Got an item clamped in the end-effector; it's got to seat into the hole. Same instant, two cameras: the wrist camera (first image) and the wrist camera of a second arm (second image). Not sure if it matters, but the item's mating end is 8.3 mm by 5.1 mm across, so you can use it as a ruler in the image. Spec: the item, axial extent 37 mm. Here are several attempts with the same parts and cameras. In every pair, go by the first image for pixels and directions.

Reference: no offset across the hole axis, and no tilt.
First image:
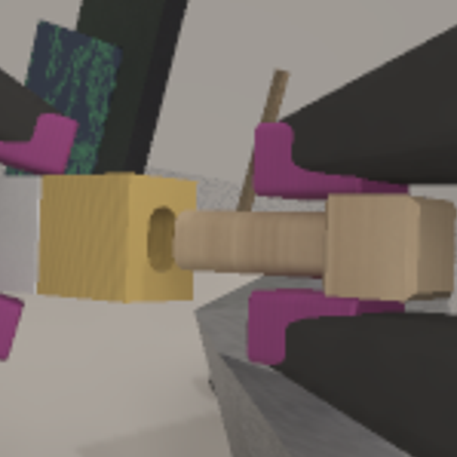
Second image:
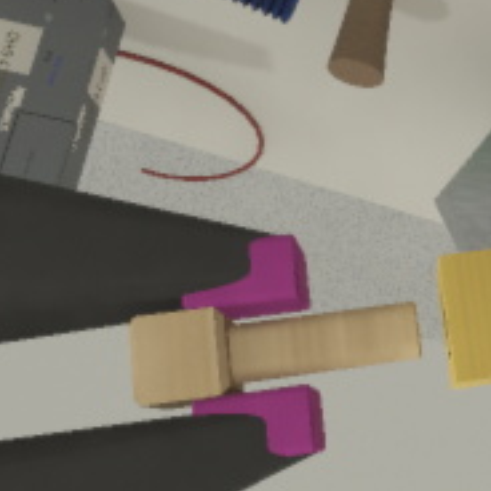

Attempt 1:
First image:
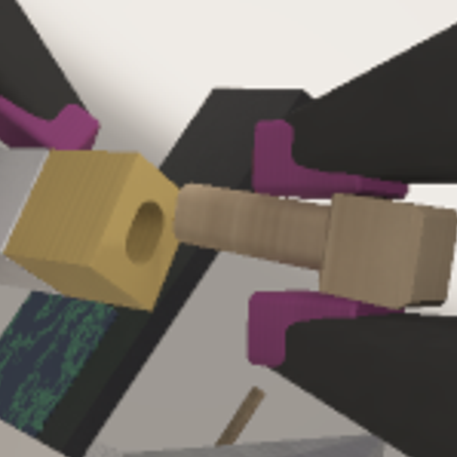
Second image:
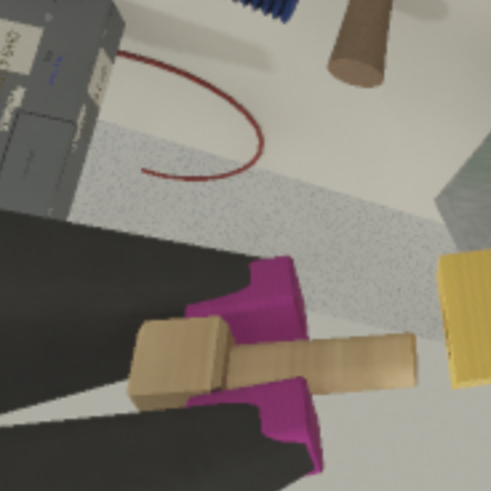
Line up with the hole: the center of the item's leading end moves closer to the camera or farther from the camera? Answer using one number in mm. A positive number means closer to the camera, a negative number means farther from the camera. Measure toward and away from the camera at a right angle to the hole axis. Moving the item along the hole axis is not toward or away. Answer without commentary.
2.6
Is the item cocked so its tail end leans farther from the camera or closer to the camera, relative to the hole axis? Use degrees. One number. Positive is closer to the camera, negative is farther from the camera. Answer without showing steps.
-0.4
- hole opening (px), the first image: (145, 232)

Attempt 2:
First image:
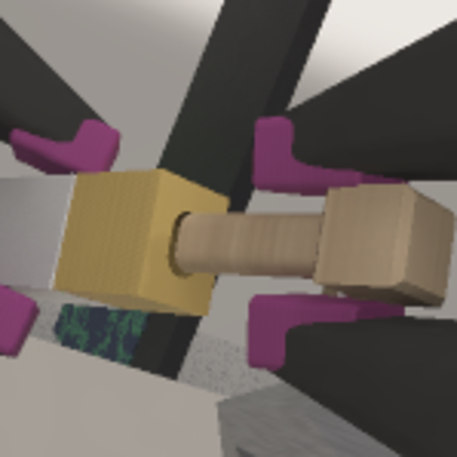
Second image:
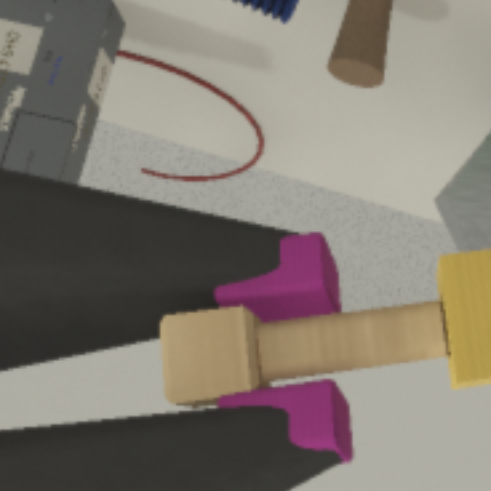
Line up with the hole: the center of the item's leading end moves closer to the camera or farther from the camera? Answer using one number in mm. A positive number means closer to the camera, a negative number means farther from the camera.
0.3
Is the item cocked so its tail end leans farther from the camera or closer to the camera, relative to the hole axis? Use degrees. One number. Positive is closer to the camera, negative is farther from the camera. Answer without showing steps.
0.0
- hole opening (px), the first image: (185, 244)

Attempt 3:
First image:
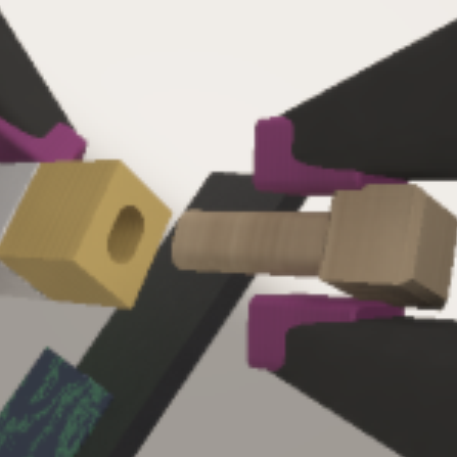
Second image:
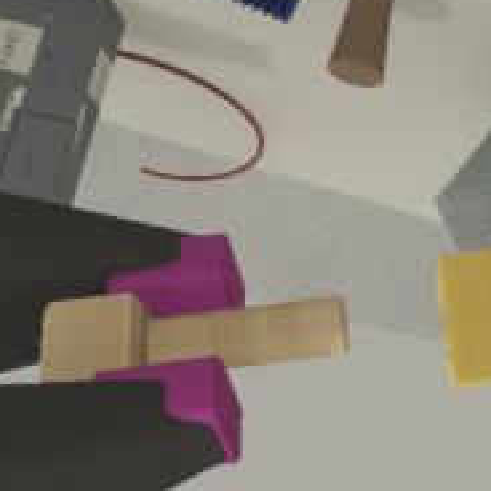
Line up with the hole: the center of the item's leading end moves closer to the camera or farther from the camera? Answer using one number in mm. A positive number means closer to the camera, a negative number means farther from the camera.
-2.9
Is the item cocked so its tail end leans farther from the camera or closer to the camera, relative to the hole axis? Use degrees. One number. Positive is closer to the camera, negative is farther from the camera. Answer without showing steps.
0.0
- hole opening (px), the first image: (126, 234)

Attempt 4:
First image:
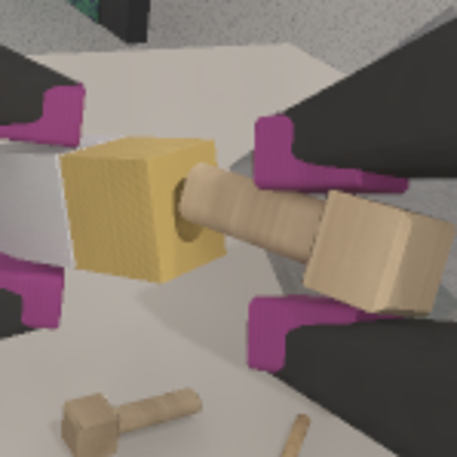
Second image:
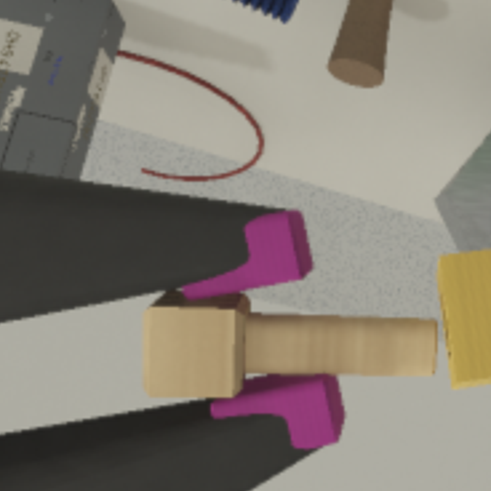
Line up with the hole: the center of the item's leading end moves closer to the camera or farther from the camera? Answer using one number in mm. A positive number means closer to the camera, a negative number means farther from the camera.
-1.4
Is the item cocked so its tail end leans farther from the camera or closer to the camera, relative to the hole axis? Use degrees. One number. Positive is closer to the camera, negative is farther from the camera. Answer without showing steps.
3.7
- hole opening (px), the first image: (188, 210)

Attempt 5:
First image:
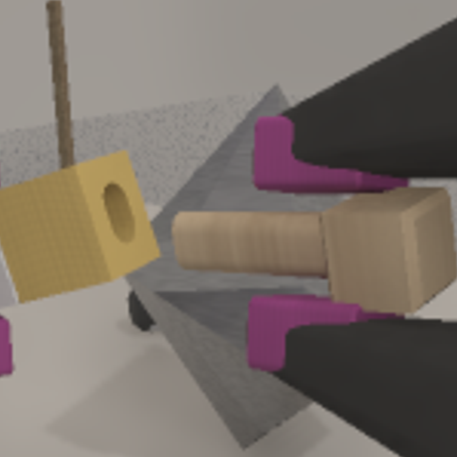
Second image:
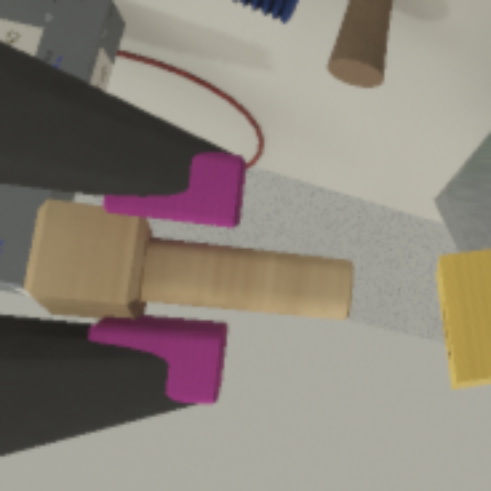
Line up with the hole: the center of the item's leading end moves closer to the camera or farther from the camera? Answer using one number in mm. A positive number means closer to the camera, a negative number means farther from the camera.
-4.9
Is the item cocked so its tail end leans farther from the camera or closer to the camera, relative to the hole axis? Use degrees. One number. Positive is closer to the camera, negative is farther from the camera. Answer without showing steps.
10.7
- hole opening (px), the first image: (119, 212)
